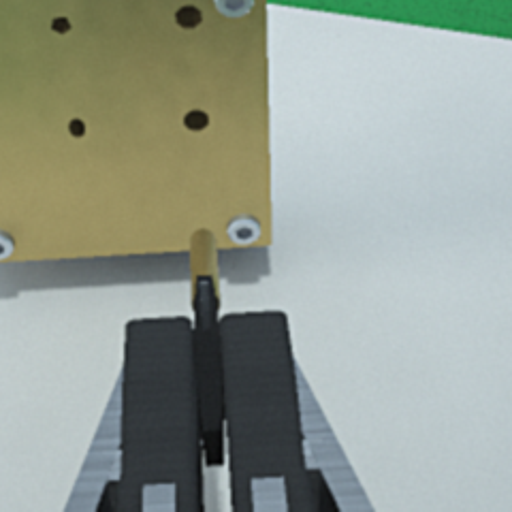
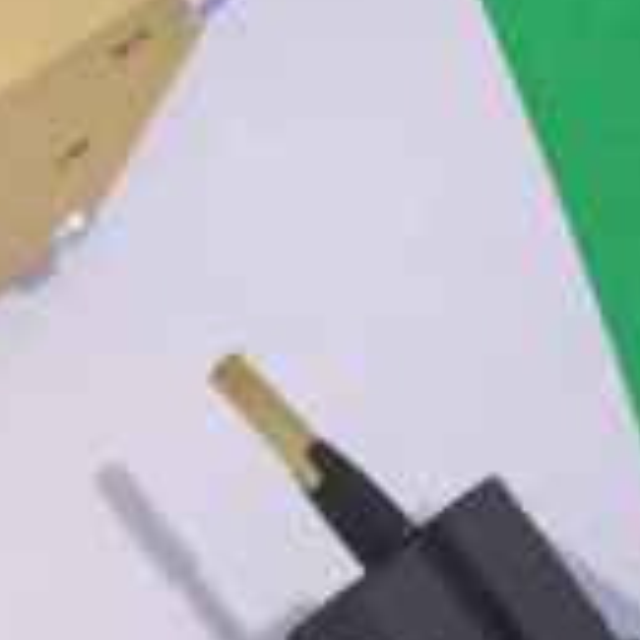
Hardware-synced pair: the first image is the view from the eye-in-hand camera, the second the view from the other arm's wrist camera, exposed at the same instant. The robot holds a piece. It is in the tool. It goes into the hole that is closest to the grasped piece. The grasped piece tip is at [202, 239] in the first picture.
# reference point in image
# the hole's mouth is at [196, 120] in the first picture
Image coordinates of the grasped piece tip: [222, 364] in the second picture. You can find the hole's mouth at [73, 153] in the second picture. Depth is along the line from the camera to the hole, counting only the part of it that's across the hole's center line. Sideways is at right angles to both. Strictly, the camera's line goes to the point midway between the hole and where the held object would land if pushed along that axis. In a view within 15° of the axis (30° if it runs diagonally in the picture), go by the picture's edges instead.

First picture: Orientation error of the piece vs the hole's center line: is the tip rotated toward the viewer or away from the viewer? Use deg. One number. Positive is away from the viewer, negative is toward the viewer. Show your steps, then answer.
If it were straight, the piece would be seen about 44° from end-on
It's seen about 36° from end-on
Its tail end leans 44 - 36 = 8° toward the viewer, so its tip points away from the viewer
Final answer: 8
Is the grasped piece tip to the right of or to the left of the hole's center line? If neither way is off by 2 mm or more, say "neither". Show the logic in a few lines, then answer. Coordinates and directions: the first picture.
Tip at [202, 239], hole at [196, 120]
Gap along the axis ≈ 25.0 mm
Pushed straight in, it lands at [198, 139]
Its miss has a component of 1.0 px to the right
Scale that way ≈ 5.55 px/mm
Offset = 1.0 / 5.55 = 0.2 mm
Final answer: neither
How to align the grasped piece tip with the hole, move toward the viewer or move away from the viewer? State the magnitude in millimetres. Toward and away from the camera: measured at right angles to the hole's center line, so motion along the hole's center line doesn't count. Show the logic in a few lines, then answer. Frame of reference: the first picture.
The first picture: tip at [202, 239], hole at [196, 120]
The second picture: tip at [222, 364], hole at [73, 153]
Let g be the gap along the axis, d the offset away from the first picture's camera, and s the offset to the right in the first picture
s ≈ 0.2 mm
In the first picture it looks 18.4 mm out along the axis: 0.6 g + 0.8 d = 18.4
In the second picture it looks 25.3 mm out along the axis: 0.98 g + 0.19 d + 0.11 s = 25.3
Solving: g = 25.0 mm, d = 4.3 mm
Final answer: Toward, 4.3 mm
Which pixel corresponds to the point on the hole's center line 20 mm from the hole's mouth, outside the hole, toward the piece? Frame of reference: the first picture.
[199, 196]
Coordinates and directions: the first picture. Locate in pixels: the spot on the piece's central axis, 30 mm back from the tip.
[210, 385]
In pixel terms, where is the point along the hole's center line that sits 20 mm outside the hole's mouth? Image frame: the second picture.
[202, 309]
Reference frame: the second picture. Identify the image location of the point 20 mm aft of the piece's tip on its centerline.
[359, 513]
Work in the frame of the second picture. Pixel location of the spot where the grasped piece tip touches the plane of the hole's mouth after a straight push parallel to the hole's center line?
[64, 172]
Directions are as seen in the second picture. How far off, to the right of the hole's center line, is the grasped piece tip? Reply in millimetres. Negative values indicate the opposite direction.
-1.9
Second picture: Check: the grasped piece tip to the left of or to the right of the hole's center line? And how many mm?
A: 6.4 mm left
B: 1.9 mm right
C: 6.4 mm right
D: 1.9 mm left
D
